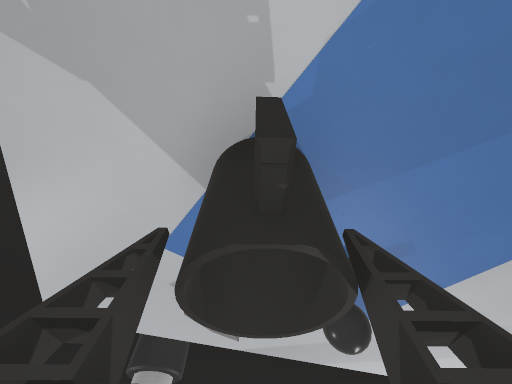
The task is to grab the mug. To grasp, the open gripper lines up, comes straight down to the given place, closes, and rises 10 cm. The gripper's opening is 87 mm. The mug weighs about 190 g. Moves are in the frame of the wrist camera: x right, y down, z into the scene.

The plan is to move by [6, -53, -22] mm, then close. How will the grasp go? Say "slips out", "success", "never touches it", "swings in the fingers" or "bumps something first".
success

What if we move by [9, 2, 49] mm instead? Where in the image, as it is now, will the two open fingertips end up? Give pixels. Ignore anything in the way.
[209, 220] and [328, 221]

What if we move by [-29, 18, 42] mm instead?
[151, 246] and [276, 247]

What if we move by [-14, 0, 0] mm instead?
[139, 230] and [314, 232]

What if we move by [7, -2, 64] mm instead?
[209, 213] and [319, 214]
